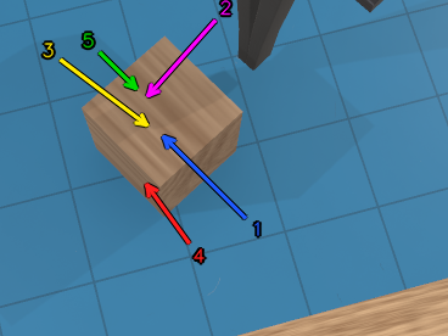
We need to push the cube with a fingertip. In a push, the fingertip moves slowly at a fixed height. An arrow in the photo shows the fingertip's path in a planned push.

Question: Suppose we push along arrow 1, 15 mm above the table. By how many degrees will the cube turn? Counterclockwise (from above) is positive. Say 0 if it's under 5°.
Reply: 0
